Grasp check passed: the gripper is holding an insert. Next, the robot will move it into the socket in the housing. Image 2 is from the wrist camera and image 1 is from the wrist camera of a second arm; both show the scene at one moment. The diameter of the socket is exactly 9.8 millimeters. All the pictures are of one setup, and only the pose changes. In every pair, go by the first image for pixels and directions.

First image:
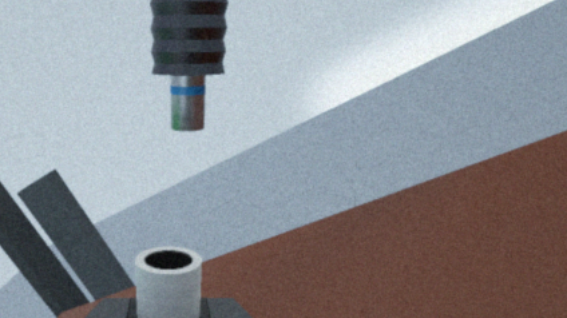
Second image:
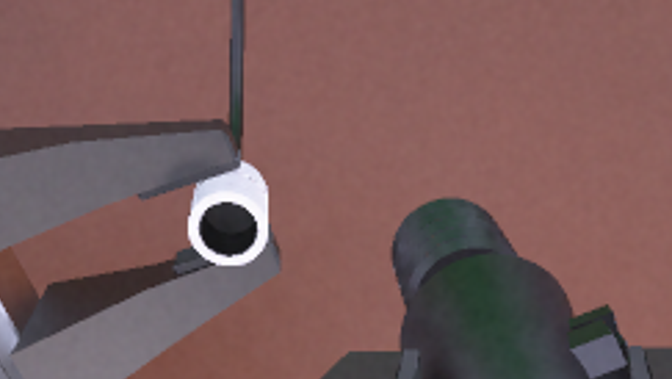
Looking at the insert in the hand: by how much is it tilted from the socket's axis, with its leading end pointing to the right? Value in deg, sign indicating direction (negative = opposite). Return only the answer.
0

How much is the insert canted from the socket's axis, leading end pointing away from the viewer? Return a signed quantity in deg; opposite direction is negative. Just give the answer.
1

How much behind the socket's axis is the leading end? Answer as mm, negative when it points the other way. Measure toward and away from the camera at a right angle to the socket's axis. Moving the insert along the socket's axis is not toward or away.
34.7
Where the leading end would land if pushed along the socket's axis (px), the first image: [185, 207]

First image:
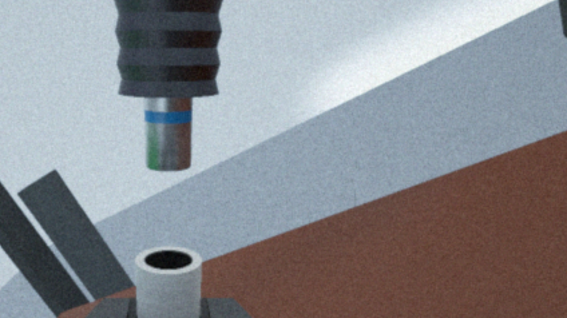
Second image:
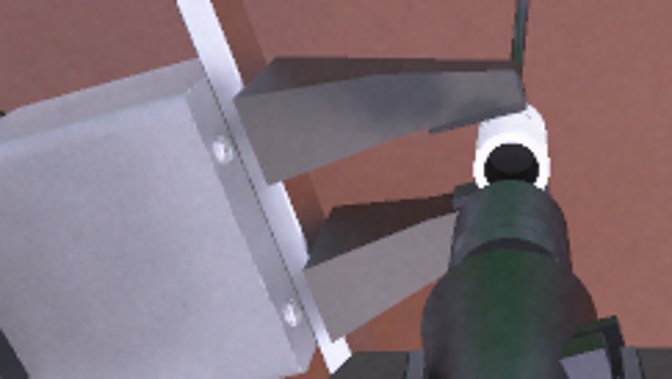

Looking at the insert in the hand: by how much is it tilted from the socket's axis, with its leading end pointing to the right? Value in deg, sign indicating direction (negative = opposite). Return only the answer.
0

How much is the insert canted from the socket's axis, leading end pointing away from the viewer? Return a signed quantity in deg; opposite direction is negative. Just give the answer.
0

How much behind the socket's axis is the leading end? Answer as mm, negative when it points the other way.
0.0
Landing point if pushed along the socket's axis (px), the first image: [168, 259]

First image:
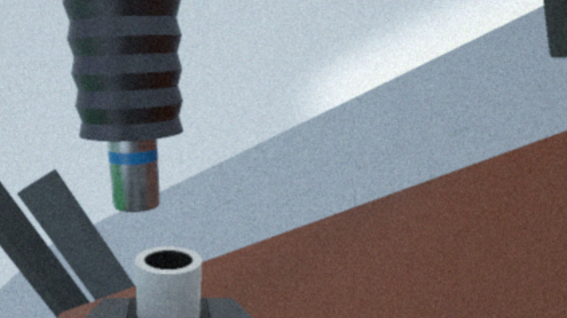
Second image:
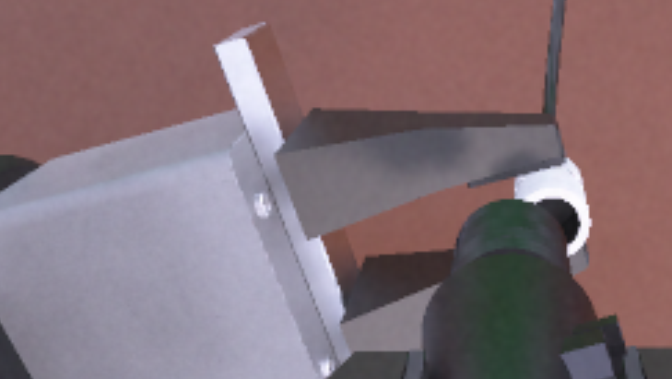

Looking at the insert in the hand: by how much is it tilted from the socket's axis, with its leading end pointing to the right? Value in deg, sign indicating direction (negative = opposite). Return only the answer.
2

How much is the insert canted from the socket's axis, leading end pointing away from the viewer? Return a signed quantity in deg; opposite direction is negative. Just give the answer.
-1

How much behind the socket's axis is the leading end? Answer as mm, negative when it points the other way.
-5.9
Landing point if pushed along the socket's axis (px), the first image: [139, 272]

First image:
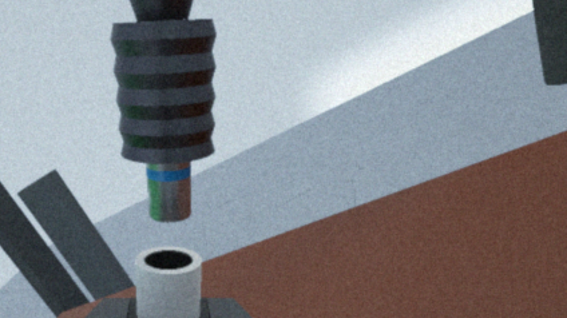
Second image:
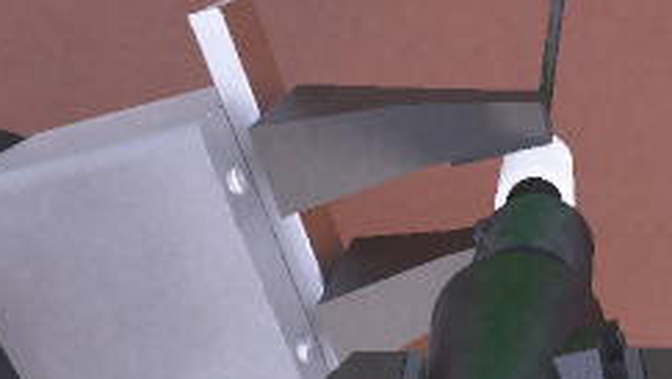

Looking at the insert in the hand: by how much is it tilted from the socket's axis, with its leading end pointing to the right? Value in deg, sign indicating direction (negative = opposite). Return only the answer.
2

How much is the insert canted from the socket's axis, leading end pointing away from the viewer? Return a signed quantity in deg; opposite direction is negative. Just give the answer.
3

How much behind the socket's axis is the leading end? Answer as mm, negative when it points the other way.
1.6
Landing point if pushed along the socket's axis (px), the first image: [170, 256]

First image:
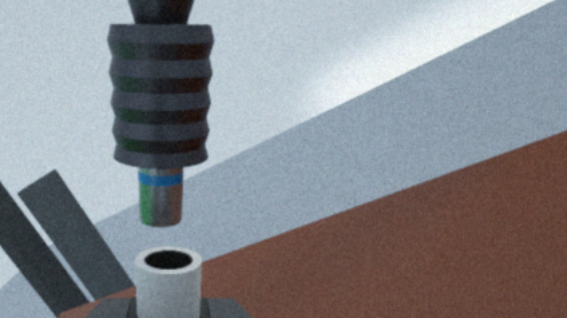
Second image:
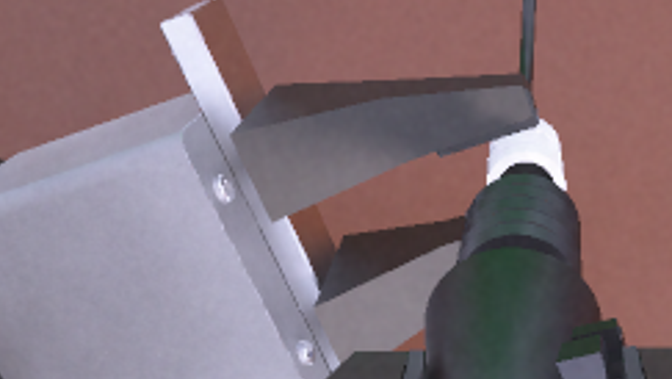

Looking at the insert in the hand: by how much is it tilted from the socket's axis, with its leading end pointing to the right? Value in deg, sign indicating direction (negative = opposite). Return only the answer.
-1

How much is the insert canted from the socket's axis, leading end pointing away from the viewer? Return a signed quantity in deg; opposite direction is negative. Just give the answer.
3

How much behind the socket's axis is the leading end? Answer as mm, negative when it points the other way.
0.4
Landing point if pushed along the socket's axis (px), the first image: [161, 258]
